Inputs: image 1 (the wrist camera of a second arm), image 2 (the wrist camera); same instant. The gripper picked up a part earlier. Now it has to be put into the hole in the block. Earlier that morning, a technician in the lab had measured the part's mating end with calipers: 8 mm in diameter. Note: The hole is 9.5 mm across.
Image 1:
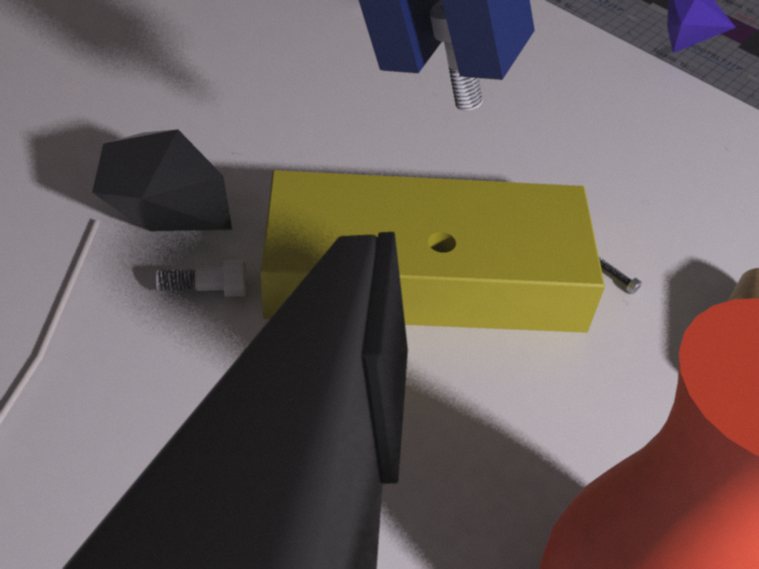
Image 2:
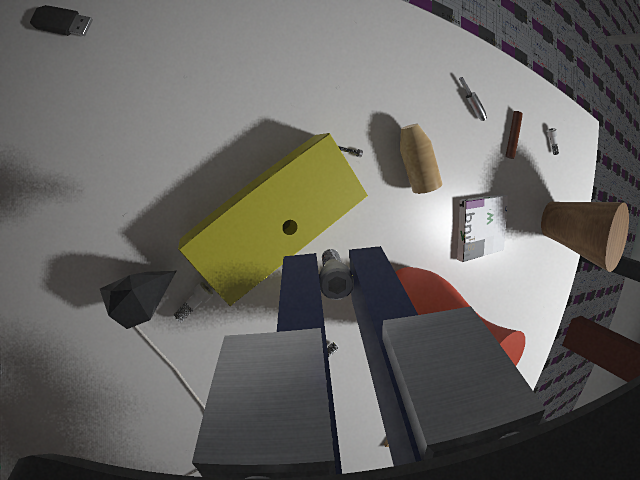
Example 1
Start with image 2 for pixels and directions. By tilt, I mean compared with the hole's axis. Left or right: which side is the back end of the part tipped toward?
Left
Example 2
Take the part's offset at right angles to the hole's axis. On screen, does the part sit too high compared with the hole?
No
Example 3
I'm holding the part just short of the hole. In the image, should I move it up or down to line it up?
up
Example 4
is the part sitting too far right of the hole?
yes
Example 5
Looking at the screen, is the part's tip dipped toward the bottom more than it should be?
No
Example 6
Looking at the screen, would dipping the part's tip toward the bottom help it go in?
Yes
